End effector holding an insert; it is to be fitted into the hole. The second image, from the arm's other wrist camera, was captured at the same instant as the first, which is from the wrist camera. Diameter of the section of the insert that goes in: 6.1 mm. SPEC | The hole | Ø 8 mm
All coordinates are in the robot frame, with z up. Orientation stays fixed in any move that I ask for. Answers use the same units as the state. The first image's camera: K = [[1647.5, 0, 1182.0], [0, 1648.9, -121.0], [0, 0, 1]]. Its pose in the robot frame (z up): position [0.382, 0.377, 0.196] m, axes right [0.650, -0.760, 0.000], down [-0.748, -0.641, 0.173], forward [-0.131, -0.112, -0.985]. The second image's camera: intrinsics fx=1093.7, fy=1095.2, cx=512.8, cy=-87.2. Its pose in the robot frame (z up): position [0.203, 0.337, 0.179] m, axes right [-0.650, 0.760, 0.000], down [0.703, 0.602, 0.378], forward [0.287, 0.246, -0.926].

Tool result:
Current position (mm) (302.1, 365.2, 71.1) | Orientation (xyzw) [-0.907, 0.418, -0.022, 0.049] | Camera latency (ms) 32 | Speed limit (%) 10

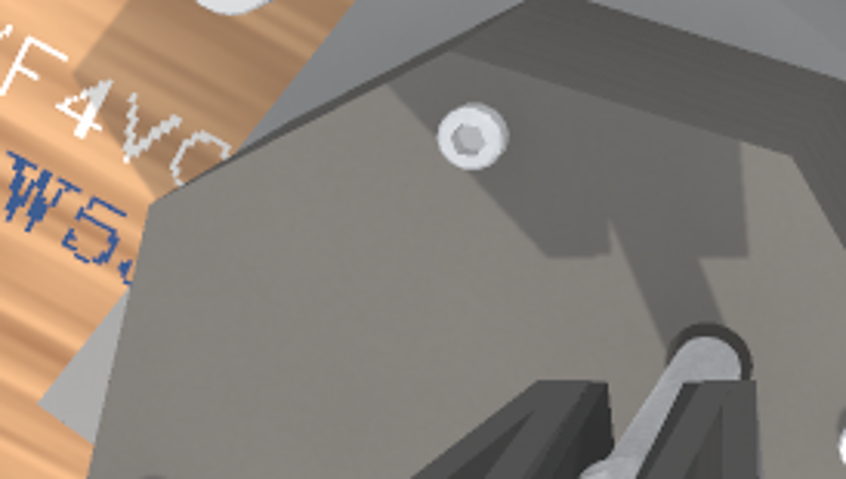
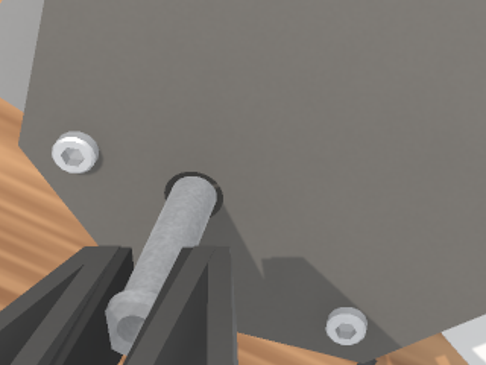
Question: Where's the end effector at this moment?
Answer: (302.1, 365.2, 71.1)
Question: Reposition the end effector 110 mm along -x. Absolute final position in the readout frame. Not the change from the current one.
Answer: (192.1, 365.2, 71.1)
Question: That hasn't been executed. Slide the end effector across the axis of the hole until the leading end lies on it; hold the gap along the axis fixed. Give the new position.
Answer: (302.4, 365.3, 71.1)
